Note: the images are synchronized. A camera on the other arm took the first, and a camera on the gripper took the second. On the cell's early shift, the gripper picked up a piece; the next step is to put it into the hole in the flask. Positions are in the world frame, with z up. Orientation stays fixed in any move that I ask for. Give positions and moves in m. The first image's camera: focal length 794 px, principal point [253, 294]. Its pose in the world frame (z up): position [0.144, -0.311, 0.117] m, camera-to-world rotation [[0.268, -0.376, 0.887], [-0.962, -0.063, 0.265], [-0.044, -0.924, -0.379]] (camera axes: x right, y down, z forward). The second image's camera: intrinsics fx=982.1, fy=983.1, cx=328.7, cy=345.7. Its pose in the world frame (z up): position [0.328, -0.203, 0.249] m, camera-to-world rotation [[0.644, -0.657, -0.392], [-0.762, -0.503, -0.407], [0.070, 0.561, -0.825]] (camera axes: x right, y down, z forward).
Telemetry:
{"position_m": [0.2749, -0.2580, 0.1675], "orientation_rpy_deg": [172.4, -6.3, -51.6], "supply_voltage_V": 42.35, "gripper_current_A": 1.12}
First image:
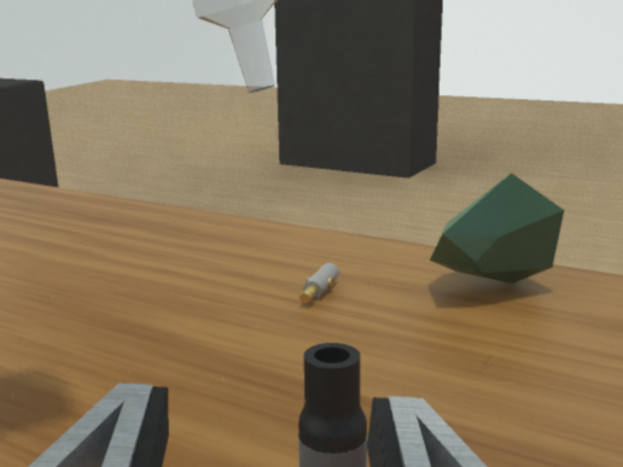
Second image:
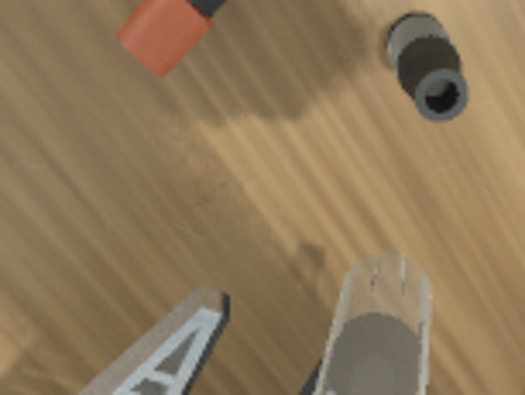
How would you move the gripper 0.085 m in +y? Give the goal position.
[0.2749, -0.1730, 0.1675]

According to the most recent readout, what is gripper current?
1.12 A

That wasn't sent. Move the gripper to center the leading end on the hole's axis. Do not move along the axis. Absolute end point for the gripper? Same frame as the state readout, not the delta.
[0.2932, -0.2663, 0.1675]
